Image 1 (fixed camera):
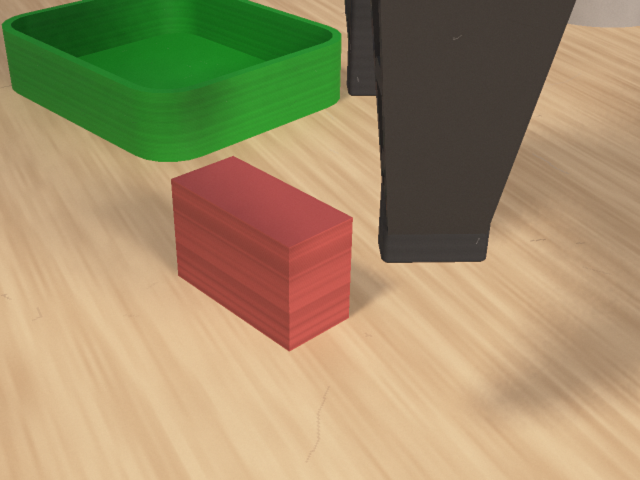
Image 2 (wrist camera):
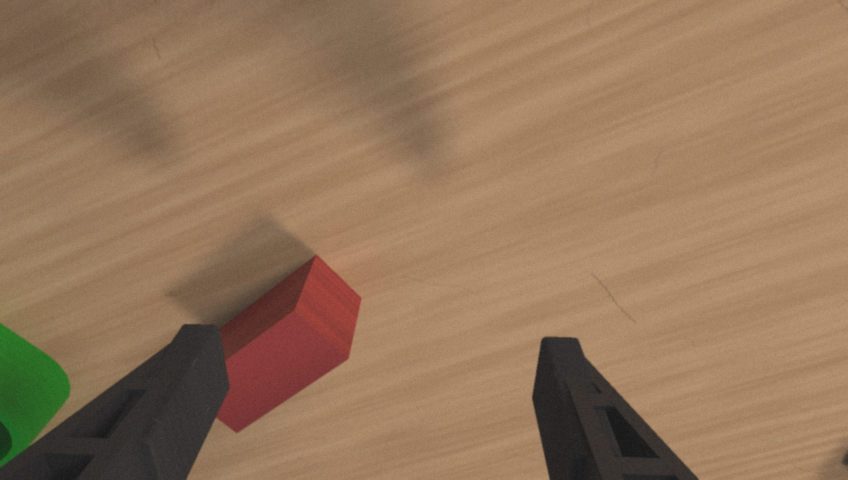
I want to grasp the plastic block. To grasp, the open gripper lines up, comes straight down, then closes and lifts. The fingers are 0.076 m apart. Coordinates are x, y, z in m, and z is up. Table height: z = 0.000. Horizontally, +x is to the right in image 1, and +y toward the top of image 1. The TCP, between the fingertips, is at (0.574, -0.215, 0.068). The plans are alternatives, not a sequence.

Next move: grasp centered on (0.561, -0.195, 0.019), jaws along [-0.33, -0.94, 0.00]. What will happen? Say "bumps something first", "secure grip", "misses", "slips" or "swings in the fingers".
slips

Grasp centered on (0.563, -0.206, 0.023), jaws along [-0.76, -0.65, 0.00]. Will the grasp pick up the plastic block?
No

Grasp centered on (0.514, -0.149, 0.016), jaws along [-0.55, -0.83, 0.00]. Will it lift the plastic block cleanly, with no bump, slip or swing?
No

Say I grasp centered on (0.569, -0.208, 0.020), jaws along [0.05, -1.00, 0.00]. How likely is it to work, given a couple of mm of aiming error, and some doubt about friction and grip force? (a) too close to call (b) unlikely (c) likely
b

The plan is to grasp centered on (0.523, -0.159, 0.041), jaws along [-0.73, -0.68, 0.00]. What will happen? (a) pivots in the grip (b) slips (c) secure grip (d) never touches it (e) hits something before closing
d

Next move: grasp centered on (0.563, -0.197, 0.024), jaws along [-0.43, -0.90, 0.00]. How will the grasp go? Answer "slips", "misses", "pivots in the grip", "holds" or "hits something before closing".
slips

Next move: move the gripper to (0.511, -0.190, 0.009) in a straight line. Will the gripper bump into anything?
Yes

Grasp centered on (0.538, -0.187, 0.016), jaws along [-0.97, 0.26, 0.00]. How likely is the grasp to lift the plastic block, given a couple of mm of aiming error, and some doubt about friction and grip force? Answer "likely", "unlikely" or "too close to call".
too close to call
